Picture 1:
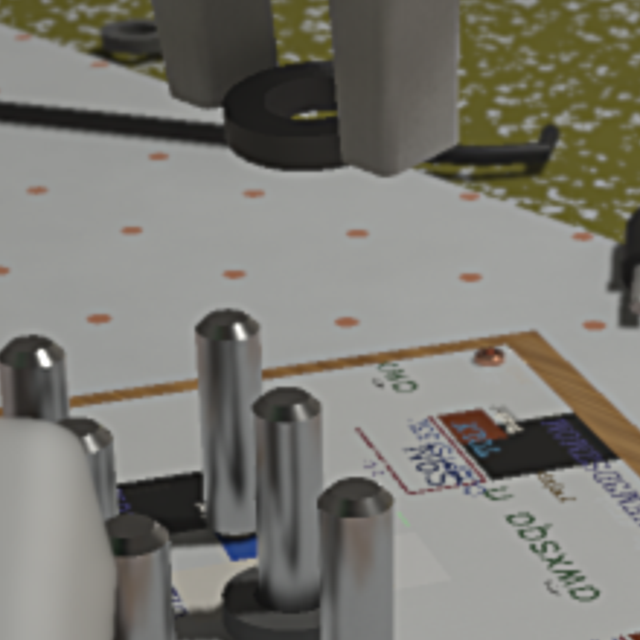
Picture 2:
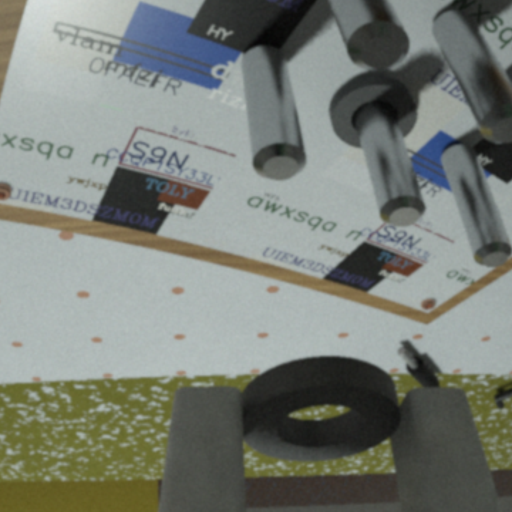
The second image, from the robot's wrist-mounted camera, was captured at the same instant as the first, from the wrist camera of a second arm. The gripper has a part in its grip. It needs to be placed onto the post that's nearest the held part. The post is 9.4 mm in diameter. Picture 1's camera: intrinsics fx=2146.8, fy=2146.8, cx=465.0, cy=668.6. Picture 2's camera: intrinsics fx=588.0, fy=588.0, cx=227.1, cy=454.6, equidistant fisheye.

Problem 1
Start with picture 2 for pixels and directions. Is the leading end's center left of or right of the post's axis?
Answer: right
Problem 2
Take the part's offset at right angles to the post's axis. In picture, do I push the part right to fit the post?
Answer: No
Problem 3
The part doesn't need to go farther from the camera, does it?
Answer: Yes, it does.
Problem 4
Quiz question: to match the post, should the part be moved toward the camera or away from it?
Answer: Away from it
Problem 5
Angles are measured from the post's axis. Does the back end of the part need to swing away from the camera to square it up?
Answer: Yes
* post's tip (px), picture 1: [355, 488]
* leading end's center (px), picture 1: [316, 132]
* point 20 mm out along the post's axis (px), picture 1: [353, 335]
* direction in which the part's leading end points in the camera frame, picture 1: [0.05, 0.78, 0.62]
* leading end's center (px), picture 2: [317, 399]
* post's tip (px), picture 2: [280, 168]
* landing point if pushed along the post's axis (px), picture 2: [283, 146]
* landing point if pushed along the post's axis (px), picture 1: [325, 502]
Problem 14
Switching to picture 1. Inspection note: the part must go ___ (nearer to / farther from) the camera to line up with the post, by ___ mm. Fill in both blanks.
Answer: Farther from, 4 mm
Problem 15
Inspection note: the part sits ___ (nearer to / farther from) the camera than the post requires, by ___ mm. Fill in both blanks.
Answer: Nearer to, 4 mm
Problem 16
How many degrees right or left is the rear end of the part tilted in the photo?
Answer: 4° left.
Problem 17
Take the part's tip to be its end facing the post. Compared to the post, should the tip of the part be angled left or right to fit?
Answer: Left.
